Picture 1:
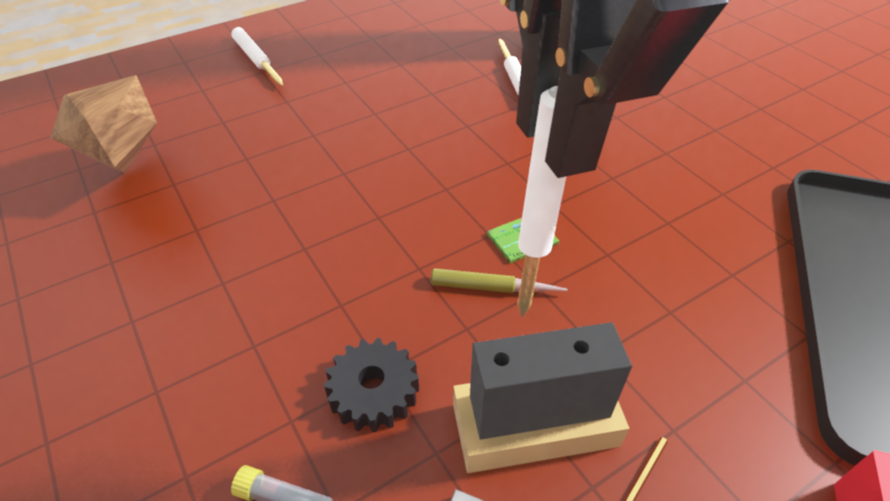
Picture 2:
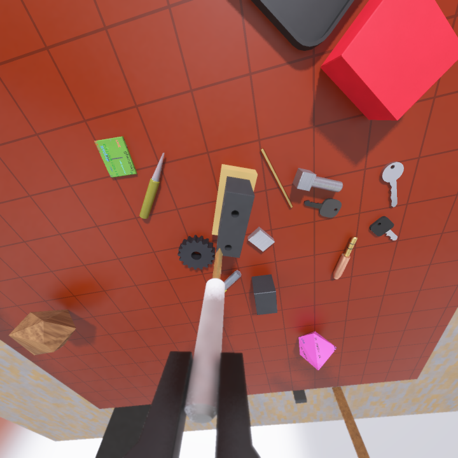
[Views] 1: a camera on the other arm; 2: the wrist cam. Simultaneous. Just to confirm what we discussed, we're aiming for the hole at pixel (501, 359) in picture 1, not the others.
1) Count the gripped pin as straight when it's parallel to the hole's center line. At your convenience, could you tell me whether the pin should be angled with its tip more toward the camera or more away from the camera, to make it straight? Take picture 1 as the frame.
Away

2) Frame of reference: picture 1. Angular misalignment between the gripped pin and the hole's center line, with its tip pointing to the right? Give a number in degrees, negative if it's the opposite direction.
-1

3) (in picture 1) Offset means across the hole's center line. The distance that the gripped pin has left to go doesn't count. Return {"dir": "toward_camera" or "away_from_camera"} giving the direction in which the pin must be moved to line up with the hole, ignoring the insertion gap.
{"dir": "toward_camera"}

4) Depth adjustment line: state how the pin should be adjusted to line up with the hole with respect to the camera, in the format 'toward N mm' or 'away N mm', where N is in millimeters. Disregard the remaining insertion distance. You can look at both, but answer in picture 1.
toward 11.5 mm

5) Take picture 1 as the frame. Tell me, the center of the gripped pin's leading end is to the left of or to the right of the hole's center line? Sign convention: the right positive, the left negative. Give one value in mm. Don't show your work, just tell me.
5.9

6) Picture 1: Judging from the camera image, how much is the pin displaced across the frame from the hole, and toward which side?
5.9 mm toward the right
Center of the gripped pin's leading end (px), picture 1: (521, 316)
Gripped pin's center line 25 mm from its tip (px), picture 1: (529, 276)
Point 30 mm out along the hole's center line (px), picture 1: (506, 316)
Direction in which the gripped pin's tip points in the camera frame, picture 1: [-0.02, 0.70, 0.72]
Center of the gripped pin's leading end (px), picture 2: (219, 248)
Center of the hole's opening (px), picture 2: (228, 247)
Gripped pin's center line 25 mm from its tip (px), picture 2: (217, 268)
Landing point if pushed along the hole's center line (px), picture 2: (220, 237)
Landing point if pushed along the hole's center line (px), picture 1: (518, 339)

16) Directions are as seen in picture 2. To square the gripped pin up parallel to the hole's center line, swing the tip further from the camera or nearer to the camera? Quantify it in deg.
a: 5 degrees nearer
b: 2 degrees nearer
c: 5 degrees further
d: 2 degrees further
b

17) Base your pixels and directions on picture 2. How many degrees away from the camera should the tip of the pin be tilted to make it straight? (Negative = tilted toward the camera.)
-2°

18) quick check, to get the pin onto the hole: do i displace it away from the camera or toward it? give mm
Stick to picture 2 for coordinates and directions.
away from the camera, 10.6 mm
